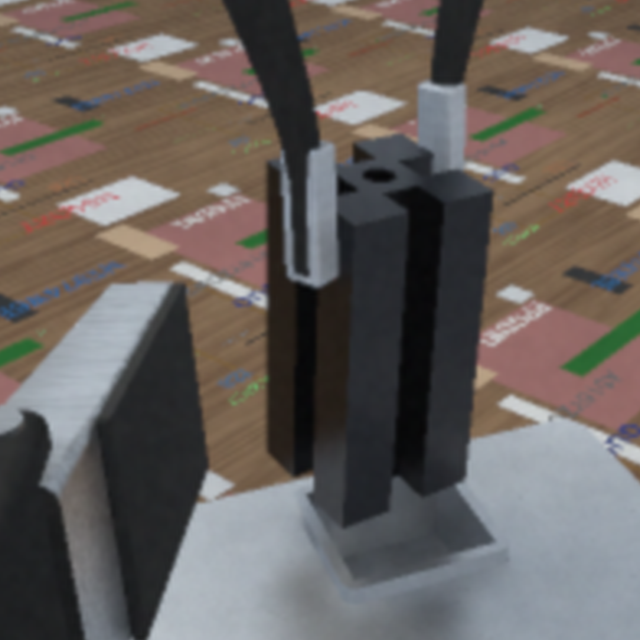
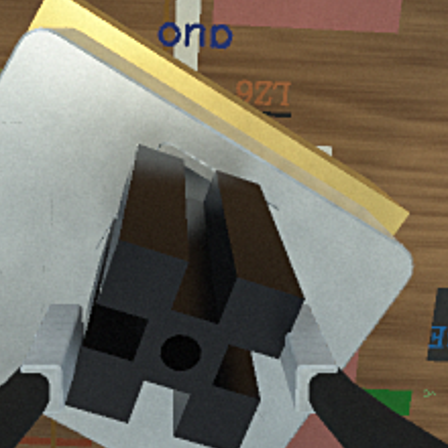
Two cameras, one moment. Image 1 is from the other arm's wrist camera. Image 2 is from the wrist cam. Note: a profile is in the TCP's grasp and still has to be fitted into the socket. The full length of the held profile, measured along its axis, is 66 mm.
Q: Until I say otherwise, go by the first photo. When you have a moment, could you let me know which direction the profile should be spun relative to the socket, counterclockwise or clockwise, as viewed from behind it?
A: Clockwise

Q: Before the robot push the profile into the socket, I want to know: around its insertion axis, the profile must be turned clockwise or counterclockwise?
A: Clockwise

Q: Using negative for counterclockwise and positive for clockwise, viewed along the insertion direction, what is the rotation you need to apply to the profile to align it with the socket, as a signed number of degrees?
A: +13°

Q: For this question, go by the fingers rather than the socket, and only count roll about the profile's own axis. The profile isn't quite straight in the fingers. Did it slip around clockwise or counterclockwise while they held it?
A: It slipped around clockwise, 19 degrees.

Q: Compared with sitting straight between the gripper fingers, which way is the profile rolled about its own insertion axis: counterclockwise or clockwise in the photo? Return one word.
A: clockwise

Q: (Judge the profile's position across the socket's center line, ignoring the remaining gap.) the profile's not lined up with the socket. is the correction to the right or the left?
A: to the right

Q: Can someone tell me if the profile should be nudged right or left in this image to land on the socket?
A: It should be nudged right.

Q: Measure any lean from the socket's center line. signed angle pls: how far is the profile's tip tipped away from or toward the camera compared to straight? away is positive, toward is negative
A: +2°

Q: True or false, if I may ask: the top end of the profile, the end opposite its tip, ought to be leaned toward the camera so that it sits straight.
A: False

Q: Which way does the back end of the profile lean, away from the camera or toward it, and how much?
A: Toward the camera, 2 degrees.

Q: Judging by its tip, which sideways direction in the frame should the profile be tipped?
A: Right

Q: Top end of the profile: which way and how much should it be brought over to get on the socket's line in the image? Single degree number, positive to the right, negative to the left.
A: -3°

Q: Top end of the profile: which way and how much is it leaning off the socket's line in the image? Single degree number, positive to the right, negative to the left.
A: 3°

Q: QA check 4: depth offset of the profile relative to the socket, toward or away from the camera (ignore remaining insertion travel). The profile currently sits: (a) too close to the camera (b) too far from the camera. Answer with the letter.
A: b

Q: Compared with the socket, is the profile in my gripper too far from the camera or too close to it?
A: It's too far from the camera.
